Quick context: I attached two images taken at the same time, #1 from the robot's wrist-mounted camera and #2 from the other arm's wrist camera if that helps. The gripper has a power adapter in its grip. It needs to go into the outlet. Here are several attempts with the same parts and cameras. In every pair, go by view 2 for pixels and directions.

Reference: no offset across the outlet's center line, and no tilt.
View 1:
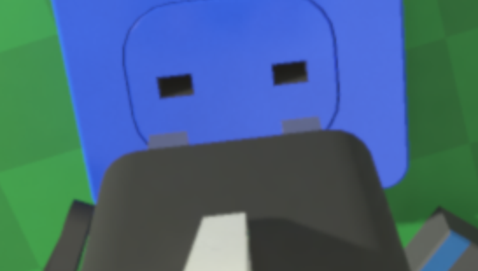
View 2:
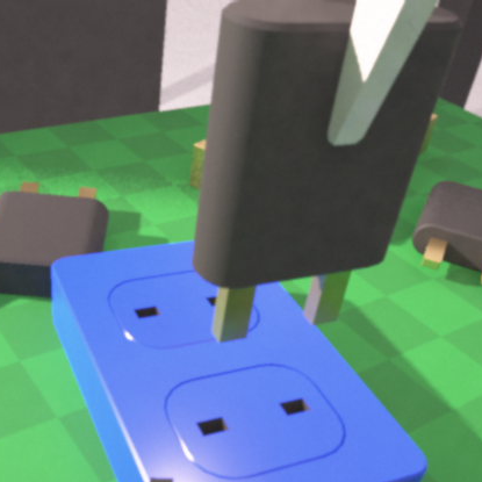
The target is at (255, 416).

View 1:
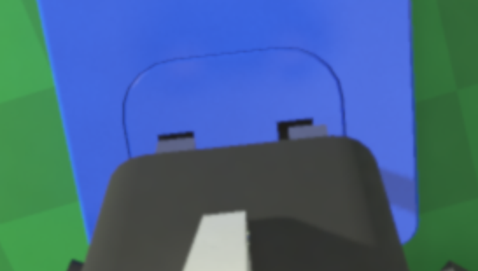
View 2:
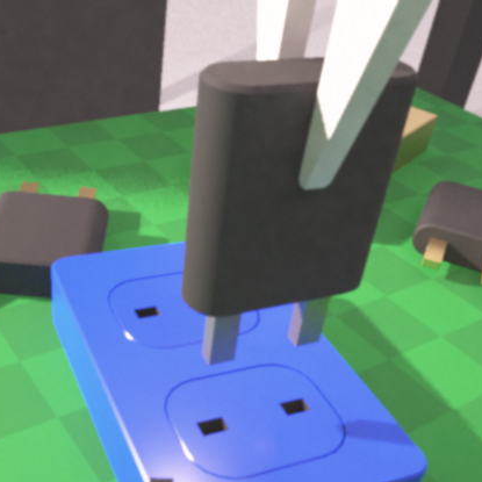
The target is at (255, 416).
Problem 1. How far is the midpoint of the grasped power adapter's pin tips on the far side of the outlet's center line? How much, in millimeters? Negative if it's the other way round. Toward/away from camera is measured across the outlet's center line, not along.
5
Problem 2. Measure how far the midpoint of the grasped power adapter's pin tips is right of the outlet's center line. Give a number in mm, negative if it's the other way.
-2
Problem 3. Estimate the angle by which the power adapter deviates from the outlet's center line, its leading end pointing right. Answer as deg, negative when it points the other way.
1.4
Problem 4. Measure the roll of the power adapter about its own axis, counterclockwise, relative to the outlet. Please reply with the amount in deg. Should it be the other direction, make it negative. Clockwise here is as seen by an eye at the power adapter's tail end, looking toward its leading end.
0.0
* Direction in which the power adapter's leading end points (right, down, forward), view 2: [-0.08, 0.78, 0.62]
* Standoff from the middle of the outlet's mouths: 16 mm

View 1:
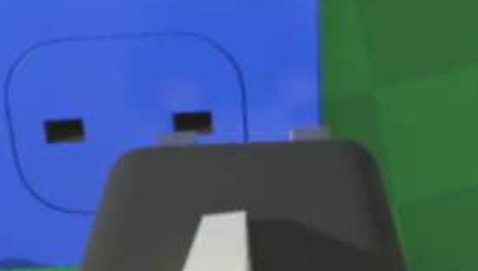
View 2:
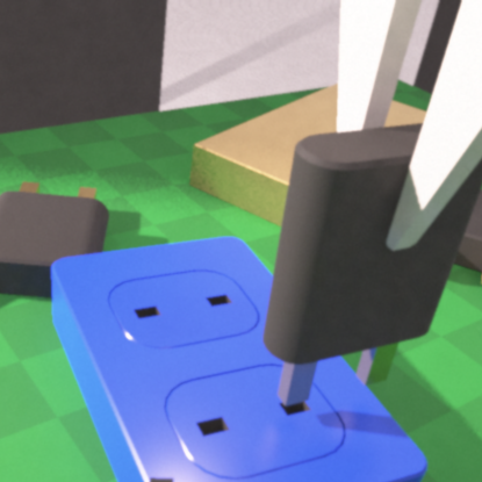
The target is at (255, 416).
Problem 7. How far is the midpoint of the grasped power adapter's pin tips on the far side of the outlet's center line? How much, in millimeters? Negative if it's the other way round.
12
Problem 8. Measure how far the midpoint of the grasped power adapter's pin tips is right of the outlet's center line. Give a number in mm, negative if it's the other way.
16
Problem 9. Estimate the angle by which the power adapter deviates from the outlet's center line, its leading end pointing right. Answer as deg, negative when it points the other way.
1.9
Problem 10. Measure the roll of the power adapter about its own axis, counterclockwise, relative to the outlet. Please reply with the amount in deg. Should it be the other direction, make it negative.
-0.4
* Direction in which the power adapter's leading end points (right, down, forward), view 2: [-0.07, 0.78, 0.63]
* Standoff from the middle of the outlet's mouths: 5 mm

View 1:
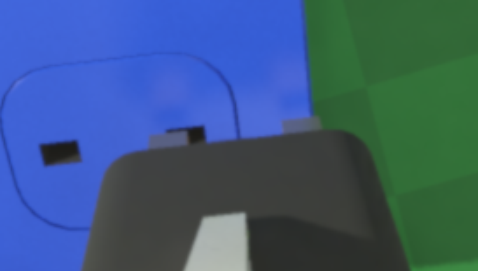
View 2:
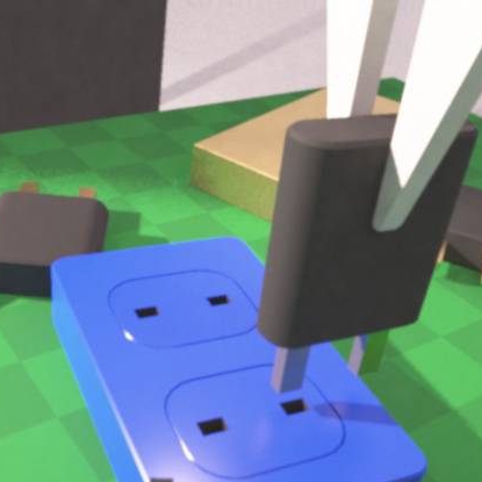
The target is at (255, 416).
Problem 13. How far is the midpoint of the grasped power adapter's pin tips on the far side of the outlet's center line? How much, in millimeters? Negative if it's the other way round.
14
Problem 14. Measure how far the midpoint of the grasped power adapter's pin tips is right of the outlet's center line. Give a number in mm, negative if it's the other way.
14
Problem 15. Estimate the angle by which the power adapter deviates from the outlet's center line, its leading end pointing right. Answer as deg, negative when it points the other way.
2.5
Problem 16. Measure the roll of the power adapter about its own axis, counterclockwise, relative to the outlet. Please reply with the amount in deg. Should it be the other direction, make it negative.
0.0
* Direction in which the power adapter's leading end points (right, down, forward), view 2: [-0.07, 0.81, 0.58]
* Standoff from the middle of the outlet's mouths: 5 mm
